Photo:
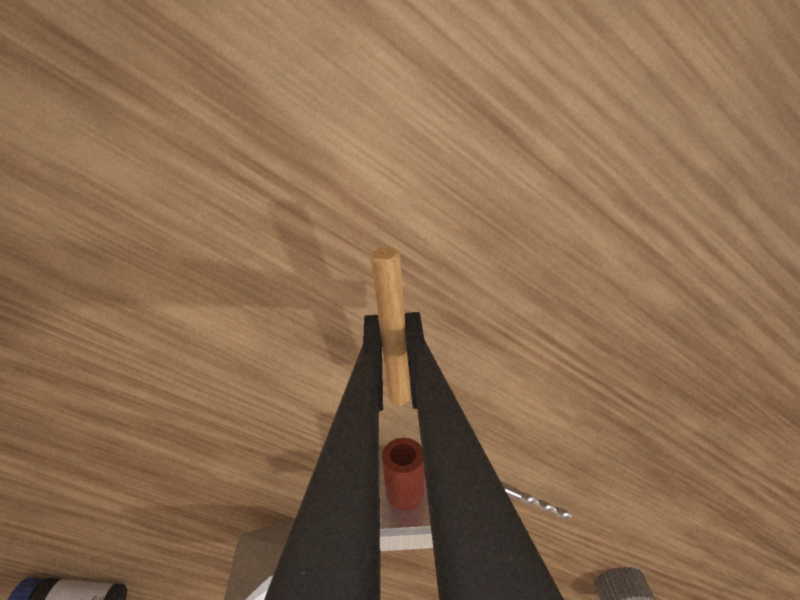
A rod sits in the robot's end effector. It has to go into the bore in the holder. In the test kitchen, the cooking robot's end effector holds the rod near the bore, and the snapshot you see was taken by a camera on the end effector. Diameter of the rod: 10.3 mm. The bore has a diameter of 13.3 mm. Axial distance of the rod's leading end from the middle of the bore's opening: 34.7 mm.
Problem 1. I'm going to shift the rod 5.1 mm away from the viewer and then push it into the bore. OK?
No. That move goes the wrong way. Swing the rod's rear end 9.3° away from the viewer, pivoting on its tip. Shift the rod 5.1 mm toward the viewer. Then guide it straight in.

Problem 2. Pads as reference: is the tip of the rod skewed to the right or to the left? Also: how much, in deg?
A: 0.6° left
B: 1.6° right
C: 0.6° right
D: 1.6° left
B
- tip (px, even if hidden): (399,397)
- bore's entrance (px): (402,454)
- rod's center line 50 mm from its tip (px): (392,323)
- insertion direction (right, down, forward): [0.04, 0.85, 0.52]
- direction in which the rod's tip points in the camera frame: [0.06, 0.75, 0.66]
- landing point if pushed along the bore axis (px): (402,446)
